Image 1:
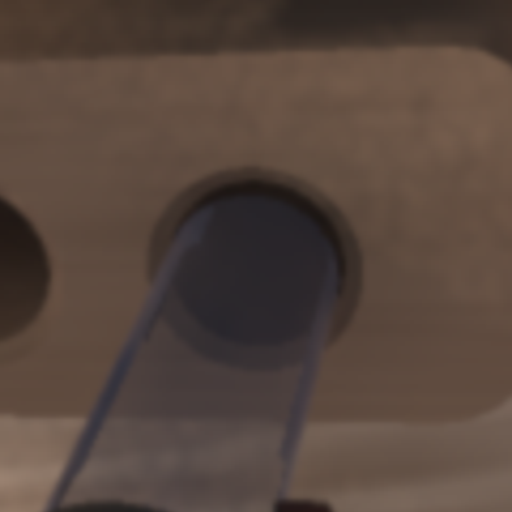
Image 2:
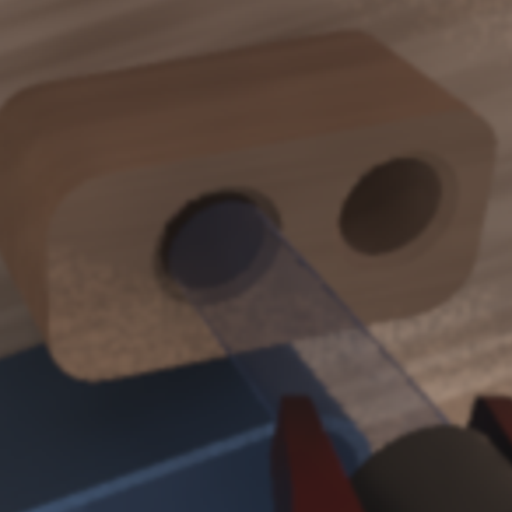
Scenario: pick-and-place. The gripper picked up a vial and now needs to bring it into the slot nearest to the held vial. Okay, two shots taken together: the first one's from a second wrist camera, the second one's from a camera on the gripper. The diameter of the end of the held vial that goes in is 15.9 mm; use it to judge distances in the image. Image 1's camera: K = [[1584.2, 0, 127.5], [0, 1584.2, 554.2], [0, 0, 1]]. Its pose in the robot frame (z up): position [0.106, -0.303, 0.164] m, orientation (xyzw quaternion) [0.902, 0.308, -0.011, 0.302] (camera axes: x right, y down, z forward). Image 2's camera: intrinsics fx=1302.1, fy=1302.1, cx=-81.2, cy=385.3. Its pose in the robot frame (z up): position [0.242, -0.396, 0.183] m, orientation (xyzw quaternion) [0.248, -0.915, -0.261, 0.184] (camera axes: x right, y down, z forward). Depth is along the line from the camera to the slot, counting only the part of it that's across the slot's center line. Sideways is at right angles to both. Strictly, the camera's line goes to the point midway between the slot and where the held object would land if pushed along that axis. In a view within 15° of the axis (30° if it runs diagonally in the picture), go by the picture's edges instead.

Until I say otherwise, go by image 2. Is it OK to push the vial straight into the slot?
Yes. It's lined up and straight, so slide it straight in.
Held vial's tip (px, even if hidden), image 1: [253, 275]
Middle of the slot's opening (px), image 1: [253, 273]
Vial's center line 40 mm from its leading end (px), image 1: [173, 495]
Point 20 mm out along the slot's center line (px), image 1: [218, 368]
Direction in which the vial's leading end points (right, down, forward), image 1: [0.21, -0.54, 0.82]
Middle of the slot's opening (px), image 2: [217, 247]
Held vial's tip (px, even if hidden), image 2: [218, 247]
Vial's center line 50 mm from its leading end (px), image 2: [385, 454]
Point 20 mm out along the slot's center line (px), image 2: [275, 319]
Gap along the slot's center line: 0.2 mm
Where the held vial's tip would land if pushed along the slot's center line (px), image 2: [218, 246]
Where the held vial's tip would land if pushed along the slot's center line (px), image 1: [253, 274]
